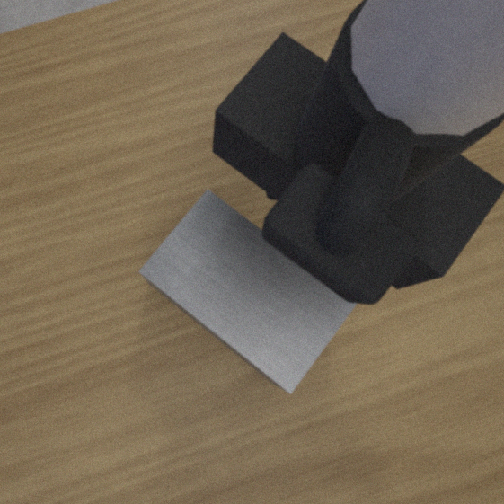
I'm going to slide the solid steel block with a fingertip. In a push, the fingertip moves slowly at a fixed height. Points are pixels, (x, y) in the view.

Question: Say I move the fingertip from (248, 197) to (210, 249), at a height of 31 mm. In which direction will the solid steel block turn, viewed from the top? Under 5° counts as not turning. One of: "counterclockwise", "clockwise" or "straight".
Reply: counterclockwise
